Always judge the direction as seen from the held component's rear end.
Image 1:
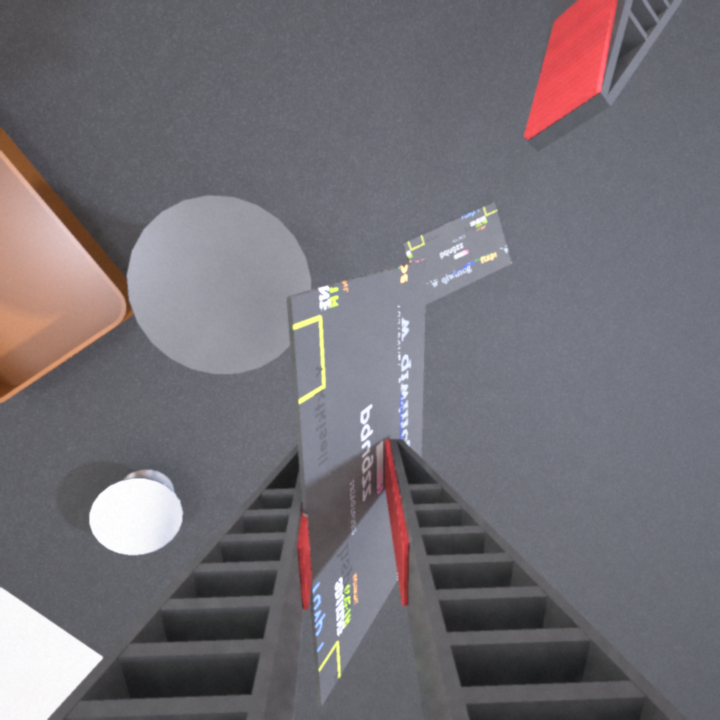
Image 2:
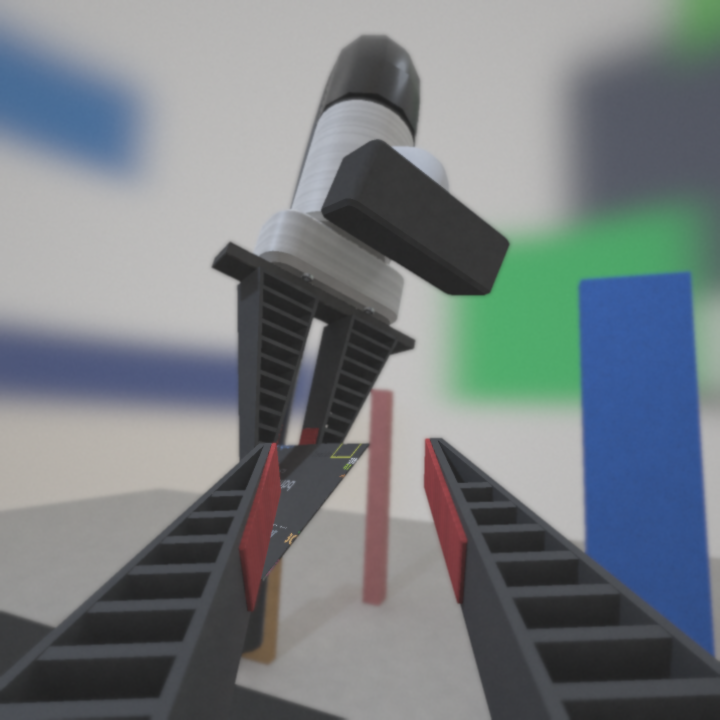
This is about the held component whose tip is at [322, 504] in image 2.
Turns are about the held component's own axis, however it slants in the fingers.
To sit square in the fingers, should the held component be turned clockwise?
yes

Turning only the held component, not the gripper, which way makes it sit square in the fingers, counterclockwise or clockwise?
clockwise
